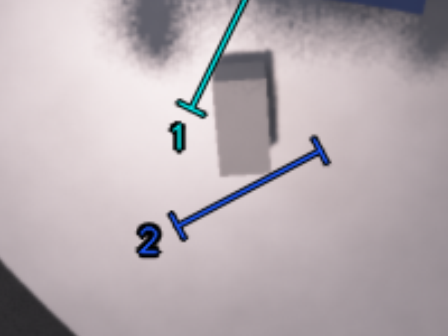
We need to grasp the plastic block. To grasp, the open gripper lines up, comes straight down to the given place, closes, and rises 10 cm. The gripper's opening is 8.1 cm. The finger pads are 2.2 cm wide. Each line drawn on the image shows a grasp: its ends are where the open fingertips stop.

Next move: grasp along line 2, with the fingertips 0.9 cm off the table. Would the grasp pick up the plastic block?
No.
